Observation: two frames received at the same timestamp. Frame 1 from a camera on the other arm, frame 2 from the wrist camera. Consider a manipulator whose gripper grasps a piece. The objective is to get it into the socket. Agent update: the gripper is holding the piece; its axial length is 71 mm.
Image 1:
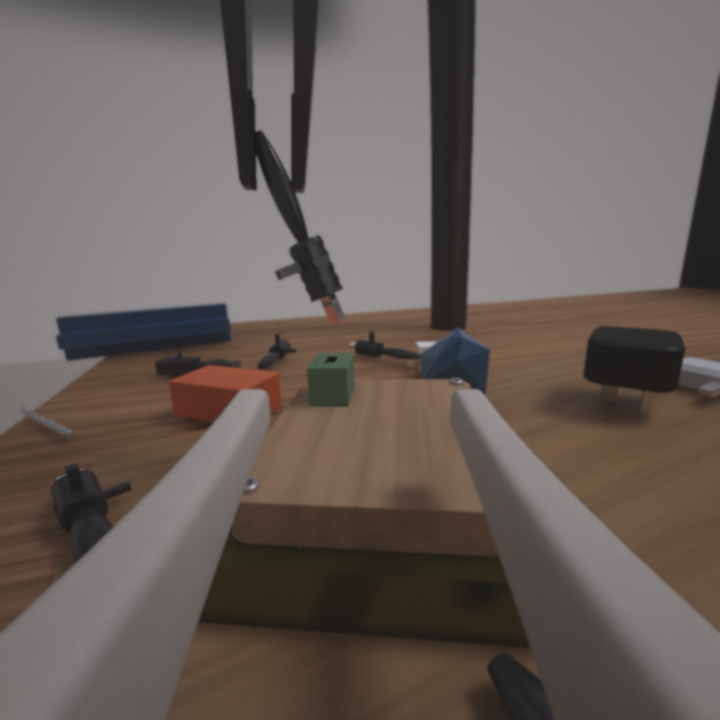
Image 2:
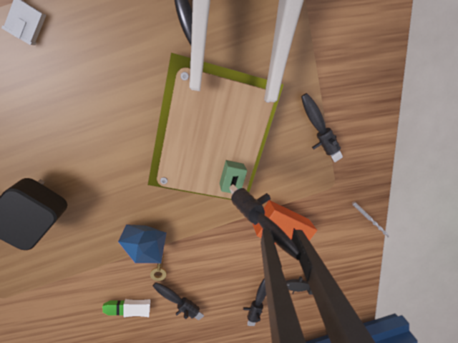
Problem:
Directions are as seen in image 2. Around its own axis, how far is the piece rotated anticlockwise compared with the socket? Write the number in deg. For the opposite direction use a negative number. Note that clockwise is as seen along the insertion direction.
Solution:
37

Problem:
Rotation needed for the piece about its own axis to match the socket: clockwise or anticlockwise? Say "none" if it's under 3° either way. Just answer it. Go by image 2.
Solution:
Clockwise

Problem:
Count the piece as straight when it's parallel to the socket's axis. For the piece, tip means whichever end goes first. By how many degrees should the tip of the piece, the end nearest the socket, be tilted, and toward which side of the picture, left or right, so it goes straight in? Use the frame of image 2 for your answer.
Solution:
17° to the right

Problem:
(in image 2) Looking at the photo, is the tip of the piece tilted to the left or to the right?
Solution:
To the left.

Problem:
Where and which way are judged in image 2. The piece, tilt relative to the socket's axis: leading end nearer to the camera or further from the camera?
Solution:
Nearer

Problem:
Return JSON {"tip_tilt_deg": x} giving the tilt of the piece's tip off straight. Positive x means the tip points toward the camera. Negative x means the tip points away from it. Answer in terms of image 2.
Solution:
{"tip_tilt_deg": 12}

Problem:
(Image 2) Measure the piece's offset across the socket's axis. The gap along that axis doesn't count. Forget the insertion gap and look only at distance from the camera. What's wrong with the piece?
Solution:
Too close to the camera.

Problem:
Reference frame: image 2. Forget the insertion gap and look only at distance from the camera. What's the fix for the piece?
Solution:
Move it away from the camera.

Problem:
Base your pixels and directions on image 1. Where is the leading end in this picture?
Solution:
(338, 321)

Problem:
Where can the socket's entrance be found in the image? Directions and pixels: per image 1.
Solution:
(331, 359)

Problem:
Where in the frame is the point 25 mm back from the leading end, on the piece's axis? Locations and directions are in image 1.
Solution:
(311, 259)

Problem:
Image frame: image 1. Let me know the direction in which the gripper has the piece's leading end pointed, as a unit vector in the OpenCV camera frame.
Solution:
[0.39, 0.90, 0.21]

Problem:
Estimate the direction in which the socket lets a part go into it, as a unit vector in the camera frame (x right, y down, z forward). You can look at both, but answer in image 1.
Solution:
[0.03, 0.96, 0.28]

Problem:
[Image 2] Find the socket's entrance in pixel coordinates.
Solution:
(234, 181)

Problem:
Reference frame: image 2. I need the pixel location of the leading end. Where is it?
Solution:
(232, 189)

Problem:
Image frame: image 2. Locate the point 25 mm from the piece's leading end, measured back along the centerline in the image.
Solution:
(251, 208)

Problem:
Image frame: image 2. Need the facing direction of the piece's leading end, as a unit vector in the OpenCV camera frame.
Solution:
[-0.46, -0.42, 0.78]

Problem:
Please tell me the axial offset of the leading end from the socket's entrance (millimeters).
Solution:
15

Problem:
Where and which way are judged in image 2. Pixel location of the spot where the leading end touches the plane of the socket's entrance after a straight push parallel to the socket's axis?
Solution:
(229, 181)

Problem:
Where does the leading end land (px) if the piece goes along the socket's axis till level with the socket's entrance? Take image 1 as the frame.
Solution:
(340, 359)
